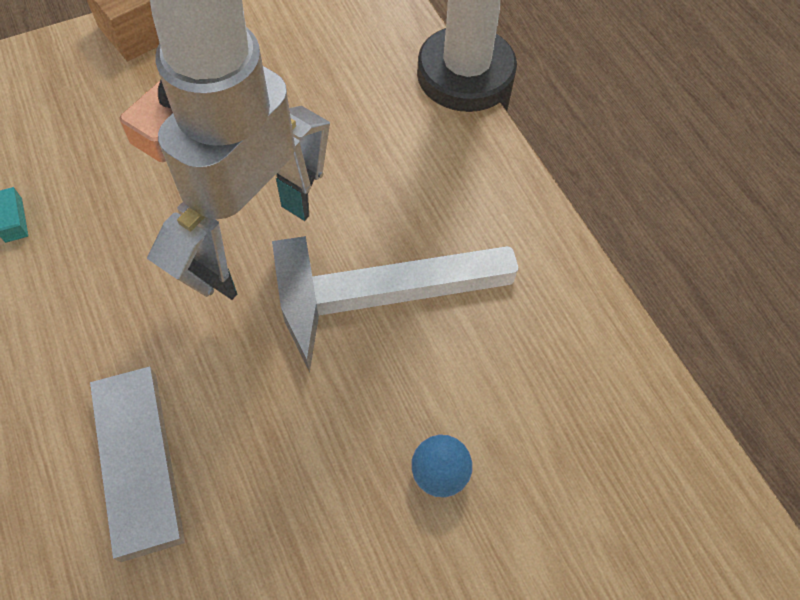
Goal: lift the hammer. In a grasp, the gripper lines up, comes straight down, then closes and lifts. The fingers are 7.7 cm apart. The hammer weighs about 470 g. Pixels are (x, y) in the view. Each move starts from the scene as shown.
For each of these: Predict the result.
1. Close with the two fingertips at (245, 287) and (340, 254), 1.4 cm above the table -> It's held firmly, and lifts cleanly.
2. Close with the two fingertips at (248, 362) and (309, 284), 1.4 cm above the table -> A finger hits the hammer on the way in.
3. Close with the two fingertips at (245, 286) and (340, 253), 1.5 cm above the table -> It's held firmly, and lifts cleanly.
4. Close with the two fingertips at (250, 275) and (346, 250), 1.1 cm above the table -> It's held firmly, and lifts cleanly.
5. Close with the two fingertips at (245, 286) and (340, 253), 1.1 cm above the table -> It's held firmly, and lifts cleanly.
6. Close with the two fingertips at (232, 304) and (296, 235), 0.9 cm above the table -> A finger catches its edge, and pushes it aside.
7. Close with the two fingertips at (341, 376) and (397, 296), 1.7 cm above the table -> A finger hits the hammer on the way in.
